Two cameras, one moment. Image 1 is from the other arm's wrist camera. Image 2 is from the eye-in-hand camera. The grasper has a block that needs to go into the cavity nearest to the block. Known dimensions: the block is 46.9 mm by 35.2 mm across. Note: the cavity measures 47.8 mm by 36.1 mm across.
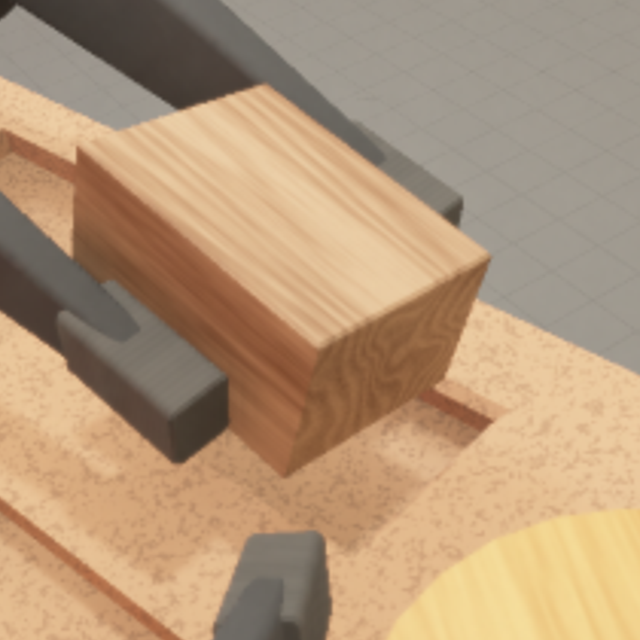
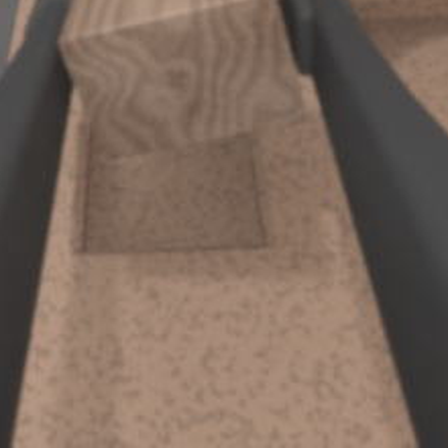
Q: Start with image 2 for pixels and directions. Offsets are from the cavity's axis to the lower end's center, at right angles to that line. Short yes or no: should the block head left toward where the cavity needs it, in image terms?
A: Yes
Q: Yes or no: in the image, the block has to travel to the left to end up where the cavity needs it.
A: Yes
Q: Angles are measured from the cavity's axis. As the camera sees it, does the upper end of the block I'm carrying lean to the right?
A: No
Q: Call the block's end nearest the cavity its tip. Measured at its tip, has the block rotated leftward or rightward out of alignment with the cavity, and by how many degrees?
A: Rightward, 12.5°
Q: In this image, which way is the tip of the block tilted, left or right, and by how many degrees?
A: Right, 12.5 degrees
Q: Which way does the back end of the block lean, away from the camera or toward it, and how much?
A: Away from the camera, 15.2 degrees.
